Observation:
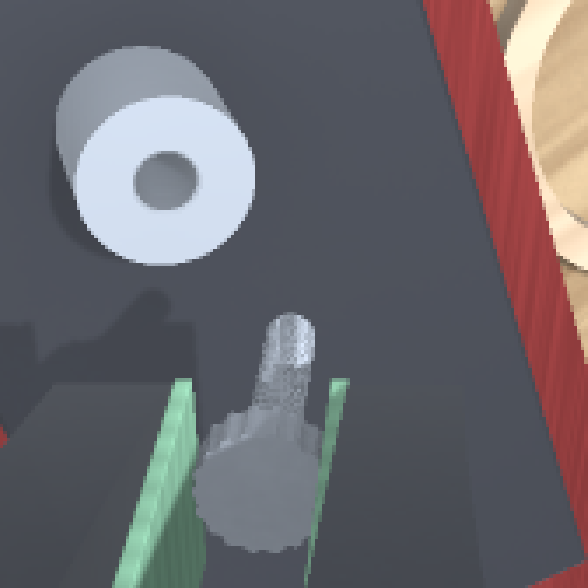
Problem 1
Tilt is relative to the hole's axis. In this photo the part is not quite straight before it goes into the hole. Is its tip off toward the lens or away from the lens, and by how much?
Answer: Away from the lens, 8°
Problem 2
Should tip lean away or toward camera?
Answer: toward
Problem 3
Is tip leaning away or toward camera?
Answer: away
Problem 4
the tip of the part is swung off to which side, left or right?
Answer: right
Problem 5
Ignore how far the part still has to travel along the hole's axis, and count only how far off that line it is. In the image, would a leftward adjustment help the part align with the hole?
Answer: Yes
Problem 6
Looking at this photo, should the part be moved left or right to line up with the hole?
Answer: It should be moved left.
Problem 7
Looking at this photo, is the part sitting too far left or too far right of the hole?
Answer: It's sitting too far right.
